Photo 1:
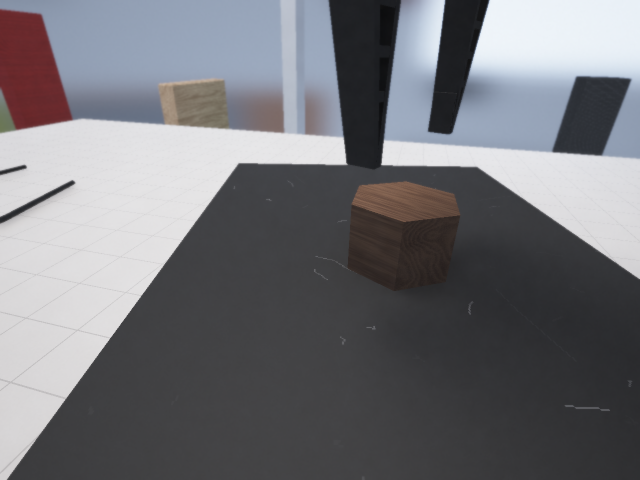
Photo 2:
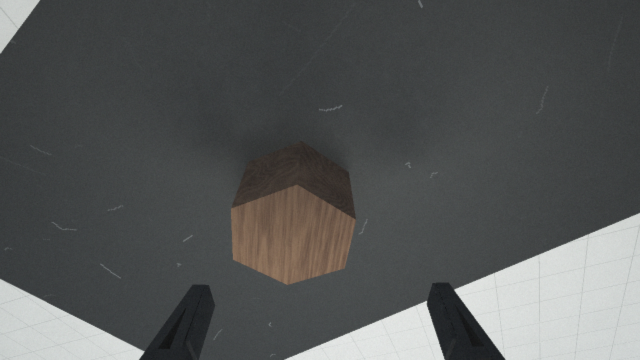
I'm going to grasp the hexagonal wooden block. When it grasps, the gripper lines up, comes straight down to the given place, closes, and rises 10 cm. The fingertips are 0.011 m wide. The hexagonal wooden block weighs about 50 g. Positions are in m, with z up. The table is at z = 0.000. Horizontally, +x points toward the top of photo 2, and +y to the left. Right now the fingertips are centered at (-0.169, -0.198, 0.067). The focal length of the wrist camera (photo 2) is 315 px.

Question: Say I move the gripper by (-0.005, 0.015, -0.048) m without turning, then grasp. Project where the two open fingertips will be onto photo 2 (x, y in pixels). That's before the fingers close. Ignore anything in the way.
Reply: (210, 216) and (366, 215)

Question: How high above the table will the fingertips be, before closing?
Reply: 0.019 m

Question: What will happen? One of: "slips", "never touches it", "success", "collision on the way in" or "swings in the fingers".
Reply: success
